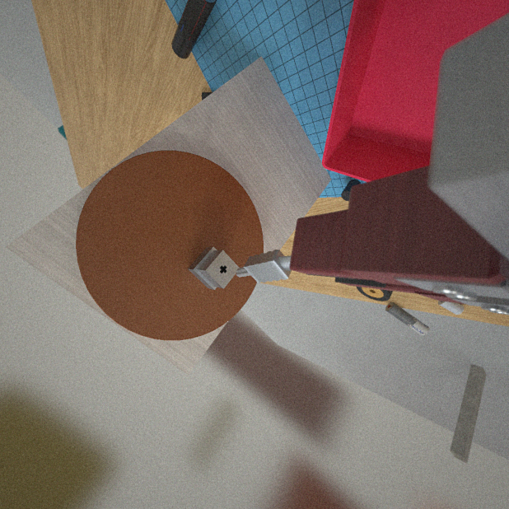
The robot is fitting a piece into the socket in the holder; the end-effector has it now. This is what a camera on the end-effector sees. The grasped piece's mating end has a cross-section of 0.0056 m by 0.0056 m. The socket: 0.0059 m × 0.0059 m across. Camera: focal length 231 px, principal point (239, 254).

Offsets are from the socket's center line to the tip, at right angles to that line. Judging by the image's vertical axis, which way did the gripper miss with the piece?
Down
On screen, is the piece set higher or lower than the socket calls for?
lower
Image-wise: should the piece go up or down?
Up
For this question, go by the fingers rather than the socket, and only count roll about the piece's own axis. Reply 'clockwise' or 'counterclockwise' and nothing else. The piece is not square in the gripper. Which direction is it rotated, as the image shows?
clockwise
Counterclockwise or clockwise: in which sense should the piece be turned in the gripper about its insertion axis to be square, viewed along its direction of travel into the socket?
Counterclockwise
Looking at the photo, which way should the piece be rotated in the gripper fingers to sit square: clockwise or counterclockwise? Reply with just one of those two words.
counterclockwise
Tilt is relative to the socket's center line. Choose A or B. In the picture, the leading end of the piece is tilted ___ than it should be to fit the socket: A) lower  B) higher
A
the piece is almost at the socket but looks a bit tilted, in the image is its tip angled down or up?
its tip is angled down.
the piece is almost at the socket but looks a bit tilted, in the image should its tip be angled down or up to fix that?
its tip should be angled up.
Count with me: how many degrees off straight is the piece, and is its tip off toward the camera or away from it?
8 degrees, toward the camera.
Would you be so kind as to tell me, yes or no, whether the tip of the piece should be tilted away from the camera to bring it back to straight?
Yes
